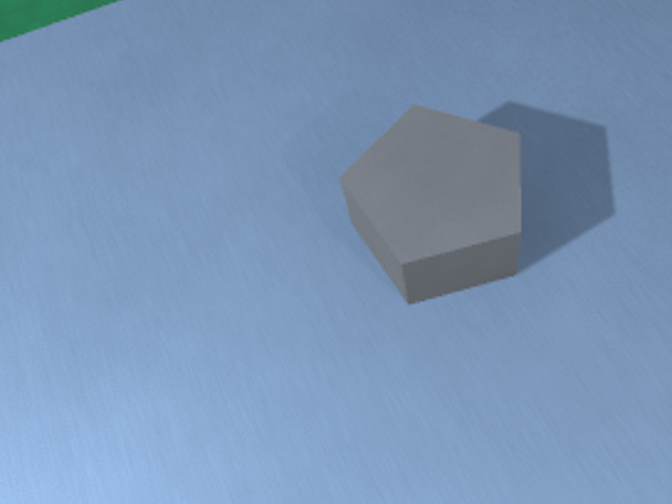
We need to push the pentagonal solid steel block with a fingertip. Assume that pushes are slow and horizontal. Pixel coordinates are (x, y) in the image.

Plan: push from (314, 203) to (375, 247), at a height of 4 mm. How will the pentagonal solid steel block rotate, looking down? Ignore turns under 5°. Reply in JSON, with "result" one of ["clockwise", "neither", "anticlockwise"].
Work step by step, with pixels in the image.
In the image, it goes mostly right.
The center of mass is at (440, 203). Projected to the push's height, it's at (441, 220).
The push's line passes below the center of mass.
Pushing right, below the center of mass, turns it counterclockwise.
Answer: {"result": "anticlockwise"}
